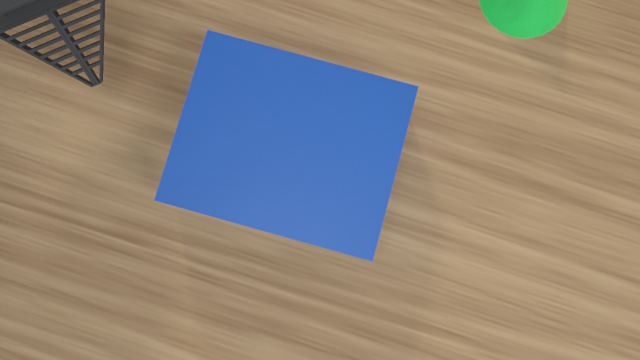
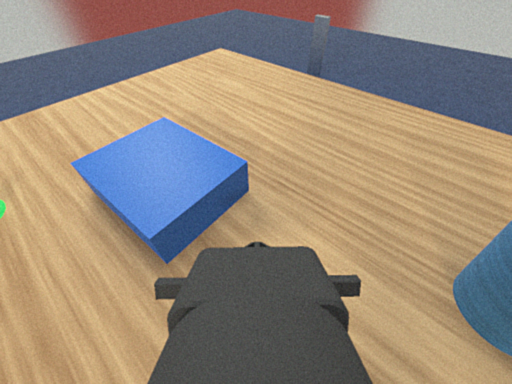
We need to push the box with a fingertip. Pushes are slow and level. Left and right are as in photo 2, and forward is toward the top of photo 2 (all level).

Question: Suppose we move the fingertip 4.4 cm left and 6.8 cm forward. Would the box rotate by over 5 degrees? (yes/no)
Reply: yes

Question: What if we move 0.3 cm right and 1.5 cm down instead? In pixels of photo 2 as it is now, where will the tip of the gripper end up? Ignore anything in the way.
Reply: [260, 254]

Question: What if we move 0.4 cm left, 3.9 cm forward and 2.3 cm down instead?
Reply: [251, 217]

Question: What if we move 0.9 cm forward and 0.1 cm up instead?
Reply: [256, 232]

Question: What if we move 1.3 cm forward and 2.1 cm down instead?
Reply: [257, 242]

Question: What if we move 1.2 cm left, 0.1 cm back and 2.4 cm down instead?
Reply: [242, 261]

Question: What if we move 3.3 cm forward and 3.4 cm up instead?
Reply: [256, 176]

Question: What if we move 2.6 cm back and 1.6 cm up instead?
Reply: [256, 271]
